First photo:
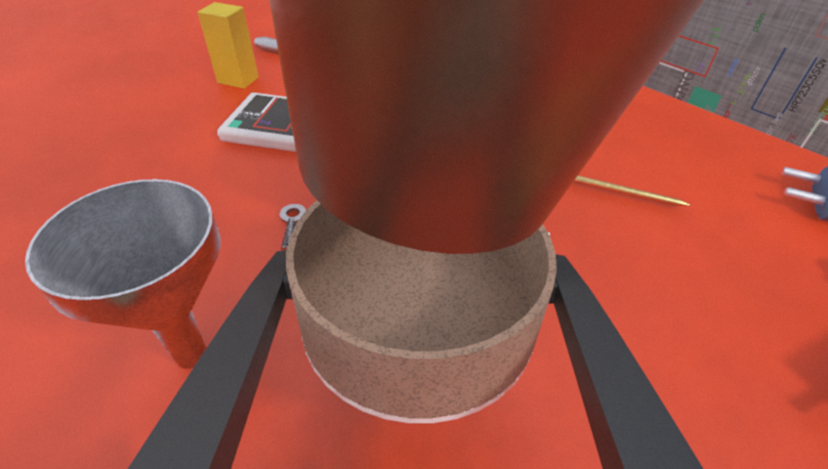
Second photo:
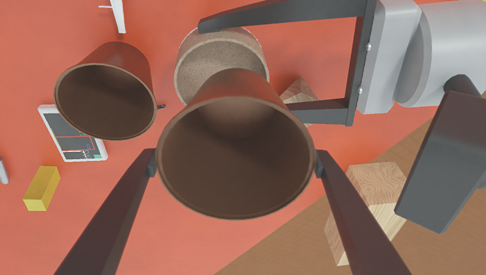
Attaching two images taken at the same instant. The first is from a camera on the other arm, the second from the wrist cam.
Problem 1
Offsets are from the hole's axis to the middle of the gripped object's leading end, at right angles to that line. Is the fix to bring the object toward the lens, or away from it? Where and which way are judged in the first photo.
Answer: Away from the lens, 8.2 mm.
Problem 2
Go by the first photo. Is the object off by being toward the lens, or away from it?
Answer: Toward the lens, 8.2 mm.
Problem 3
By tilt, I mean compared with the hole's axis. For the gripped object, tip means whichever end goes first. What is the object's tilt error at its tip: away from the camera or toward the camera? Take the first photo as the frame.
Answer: The tip is off by 3° toward the camera.
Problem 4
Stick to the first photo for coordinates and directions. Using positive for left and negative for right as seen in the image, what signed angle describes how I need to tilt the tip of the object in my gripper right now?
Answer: -9°
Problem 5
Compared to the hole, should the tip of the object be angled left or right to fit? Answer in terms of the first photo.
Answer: Right.
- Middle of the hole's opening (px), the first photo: (421, 244)
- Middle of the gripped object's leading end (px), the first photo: (427, 168)
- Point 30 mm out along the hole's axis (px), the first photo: (425, 142)
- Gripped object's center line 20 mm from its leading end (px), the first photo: (449, 73)
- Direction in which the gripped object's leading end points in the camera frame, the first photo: [-0.18, 0.76, 0.63]
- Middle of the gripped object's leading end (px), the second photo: (236, 106)
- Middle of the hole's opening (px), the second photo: (222, 83)
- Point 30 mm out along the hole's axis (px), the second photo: (224, 109)
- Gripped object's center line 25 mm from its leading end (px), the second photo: (236, 127)
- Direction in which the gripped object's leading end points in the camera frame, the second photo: [-0.01, -0.57, 0.82]
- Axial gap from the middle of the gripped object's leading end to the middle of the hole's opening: 29.1 mm
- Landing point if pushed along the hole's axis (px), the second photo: (233, 81)
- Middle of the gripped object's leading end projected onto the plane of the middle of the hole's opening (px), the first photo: (423, 267)
